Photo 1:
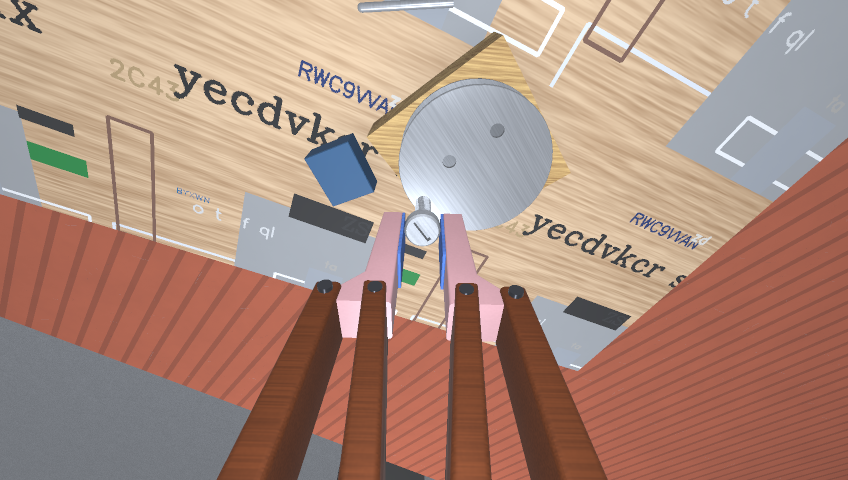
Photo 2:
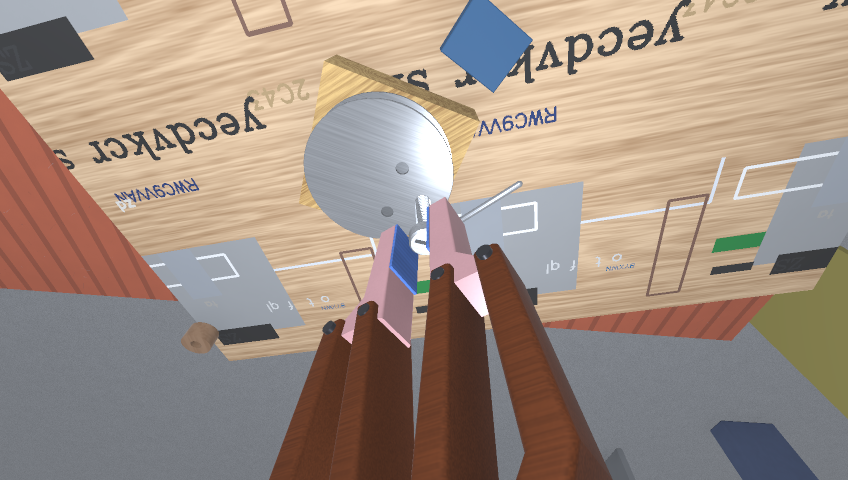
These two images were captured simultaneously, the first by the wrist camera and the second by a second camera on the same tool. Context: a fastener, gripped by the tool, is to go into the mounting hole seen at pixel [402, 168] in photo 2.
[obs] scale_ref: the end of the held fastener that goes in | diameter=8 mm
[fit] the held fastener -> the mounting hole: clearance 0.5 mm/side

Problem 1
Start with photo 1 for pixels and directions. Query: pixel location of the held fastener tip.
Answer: [423, 203]

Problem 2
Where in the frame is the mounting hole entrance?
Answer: [449, 161]

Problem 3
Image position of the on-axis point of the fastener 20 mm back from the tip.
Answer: [422, 219]

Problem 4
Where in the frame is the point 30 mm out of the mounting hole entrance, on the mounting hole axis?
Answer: [452, 181]

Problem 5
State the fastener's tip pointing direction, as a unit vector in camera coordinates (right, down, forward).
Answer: [0.01, -0.46, 0.89]

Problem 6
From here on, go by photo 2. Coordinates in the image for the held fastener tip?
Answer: [422, 201]

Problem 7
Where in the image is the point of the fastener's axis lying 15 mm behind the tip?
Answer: [424, 219]

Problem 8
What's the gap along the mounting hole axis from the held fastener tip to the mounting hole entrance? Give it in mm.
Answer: 61 mm

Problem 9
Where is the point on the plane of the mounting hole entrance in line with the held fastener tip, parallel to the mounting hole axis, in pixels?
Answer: [424, 157]

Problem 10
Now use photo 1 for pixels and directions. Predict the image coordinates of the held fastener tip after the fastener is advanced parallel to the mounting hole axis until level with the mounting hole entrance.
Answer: [424, 158]

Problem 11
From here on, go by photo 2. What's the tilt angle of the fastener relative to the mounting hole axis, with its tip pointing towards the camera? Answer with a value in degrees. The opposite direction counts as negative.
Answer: 5.3

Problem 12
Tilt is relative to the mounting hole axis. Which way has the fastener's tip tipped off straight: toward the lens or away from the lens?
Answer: Toward the lens, by 5.3°.

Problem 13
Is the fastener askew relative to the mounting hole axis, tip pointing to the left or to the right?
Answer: left

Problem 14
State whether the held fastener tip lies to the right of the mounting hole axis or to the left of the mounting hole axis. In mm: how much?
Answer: 13 mm right

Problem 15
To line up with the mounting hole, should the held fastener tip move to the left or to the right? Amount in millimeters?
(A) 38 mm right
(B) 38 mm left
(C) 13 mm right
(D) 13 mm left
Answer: D

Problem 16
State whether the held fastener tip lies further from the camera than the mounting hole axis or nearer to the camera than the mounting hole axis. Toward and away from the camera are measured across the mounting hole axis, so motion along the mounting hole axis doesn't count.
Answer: nearer

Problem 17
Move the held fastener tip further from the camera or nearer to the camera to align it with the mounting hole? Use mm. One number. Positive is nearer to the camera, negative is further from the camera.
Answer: -9
